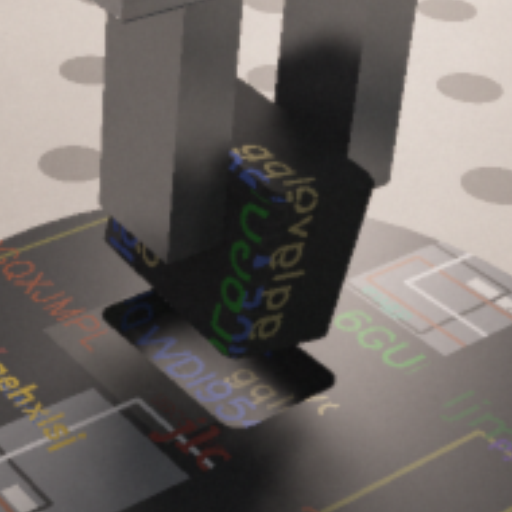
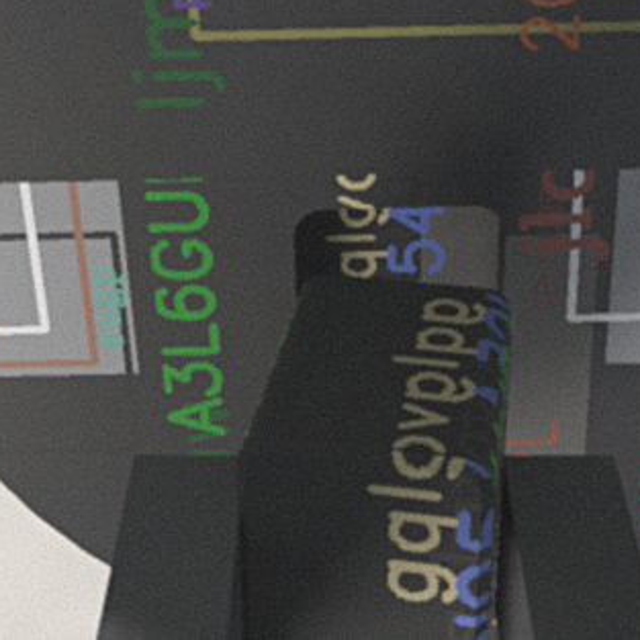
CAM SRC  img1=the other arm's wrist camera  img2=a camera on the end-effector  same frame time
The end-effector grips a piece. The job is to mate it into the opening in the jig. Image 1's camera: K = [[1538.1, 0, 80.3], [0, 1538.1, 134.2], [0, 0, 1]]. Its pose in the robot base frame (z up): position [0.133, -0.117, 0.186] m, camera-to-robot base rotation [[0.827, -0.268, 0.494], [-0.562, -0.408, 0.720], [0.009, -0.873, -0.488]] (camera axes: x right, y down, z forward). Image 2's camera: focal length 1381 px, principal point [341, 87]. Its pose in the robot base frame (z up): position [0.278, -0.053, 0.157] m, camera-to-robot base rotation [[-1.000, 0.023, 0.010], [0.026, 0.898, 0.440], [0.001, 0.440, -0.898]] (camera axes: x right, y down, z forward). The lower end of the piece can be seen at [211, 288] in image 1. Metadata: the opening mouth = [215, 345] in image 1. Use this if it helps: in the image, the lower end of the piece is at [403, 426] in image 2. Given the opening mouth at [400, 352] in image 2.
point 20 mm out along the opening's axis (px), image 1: [221, 248]
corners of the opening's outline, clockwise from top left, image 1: [93, 311], [199, 270], [345, 381], [234, 433]
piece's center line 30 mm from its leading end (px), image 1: [253, 134]
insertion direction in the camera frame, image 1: [-0.01, 0.87, 0.49]
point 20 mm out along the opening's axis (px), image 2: [407, 469]
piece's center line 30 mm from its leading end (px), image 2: [361, 622]
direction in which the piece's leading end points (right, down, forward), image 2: [0.17, -0.37, 0.91]
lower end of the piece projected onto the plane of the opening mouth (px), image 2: [399, 366]
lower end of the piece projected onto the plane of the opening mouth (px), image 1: [208, 339]
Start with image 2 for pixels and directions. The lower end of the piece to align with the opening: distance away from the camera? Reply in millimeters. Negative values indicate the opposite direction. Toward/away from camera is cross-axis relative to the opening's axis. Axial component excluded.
-2.0
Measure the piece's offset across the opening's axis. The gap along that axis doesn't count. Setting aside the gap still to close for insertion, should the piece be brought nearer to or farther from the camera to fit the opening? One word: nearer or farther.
nearer
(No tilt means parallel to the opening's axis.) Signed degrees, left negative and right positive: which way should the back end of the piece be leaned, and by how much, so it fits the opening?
+10°
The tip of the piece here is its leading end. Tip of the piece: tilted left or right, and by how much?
Right by 10°
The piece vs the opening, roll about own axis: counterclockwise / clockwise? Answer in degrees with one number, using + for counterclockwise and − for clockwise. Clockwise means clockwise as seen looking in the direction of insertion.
-1
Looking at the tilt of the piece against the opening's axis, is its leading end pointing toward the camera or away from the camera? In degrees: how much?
away, 5°
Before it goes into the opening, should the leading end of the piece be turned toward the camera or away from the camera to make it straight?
toward
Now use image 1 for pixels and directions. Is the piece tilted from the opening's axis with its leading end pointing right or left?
left
